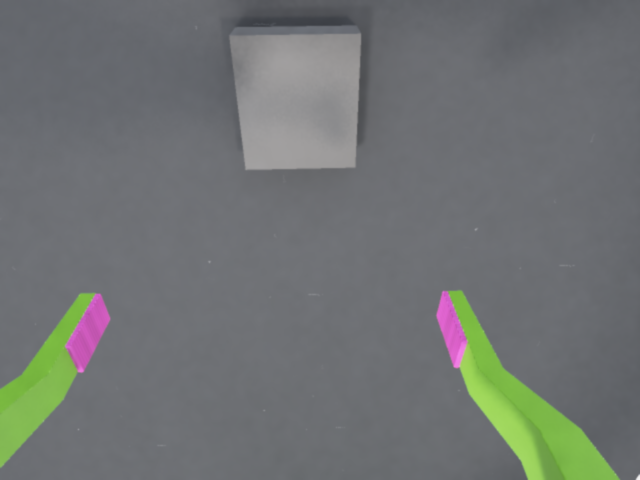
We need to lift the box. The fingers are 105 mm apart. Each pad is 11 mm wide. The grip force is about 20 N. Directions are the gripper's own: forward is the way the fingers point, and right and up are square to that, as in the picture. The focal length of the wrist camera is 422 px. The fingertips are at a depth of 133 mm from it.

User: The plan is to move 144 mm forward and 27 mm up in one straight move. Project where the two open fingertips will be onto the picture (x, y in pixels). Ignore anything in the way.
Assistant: [193, 85] and [382, 86]

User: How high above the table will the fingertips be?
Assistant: -13 mm

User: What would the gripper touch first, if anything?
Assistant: The table

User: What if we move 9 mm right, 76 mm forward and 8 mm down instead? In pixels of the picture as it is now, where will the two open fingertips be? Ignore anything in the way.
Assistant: [192, 203] and [414, 203]

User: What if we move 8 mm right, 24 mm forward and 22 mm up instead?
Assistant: [138, 205] and [455, 204]

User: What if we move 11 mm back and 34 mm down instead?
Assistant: [121, 401] and [429, 396]

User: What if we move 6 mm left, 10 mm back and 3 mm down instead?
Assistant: [76, 337] and [427, 333]

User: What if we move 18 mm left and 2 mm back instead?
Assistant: [43, 311] and [384, 308]

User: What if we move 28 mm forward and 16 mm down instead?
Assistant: [145, 283] and [413, 281]

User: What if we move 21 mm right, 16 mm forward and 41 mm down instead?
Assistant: [204, 351] and [462, 348]
